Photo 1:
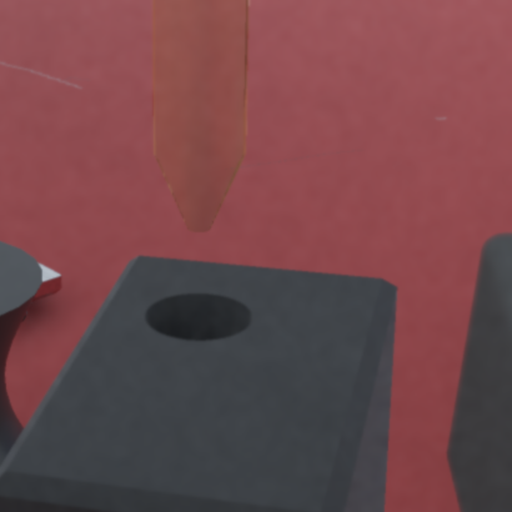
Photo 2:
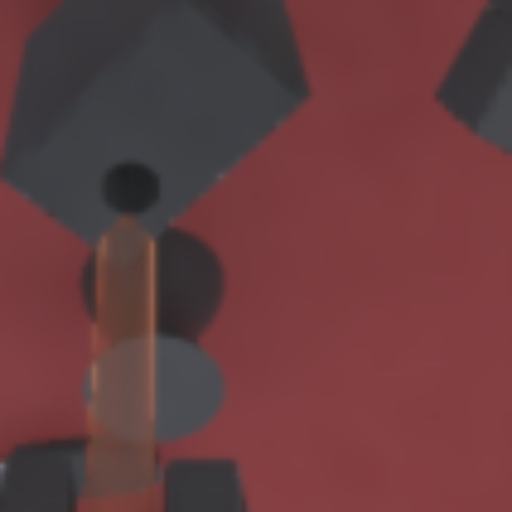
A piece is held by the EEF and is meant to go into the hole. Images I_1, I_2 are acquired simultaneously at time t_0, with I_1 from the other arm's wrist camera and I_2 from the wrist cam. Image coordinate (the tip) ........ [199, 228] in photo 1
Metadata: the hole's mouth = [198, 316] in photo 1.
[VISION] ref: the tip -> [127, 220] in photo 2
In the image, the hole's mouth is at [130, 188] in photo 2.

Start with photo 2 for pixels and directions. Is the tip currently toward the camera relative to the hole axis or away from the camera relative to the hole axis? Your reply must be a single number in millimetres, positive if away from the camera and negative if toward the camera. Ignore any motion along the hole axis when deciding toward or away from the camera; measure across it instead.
0.7

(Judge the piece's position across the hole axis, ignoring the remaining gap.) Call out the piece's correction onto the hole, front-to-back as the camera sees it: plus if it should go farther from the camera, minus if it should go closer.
-0.7 mm

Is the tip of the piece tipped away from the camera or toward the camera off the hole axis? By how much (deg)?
0 deg

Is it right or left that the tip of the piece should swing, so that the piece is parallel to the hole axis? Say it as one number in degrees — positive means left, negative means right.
0

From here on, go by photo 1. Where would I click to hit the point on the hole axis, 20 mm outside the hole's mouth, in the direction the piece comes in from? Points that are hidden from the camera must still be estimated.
[199, 119]

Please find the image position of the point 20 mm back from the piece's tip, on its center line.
[200, 22]

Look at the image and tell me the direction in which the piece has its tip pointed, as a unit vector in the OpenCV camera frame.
[0.02, 0.93, 0.38]

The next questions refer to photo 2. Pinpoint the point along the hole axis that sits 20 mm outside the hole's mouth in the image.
[129, 256]

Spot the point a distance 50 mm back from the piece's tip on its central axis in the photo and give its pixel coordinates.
[122, 433]

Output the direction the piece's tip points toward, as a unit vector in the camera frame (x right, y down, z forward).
[0.05, -0.53, 0.85]

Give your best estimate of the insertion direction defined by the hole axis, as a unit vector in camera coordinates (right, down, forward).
[0.04, -0.53, 0.85]

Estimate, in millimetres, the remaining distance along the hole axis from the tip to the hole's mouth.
8.8 mm

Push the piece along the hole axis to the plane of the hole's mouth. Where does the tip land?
[128, 192]

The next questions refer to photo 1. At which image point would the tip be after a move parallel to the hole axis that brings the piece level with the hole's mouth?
[198, 312]

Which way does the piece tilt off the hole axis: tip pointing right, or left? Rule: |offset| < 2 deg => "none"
none
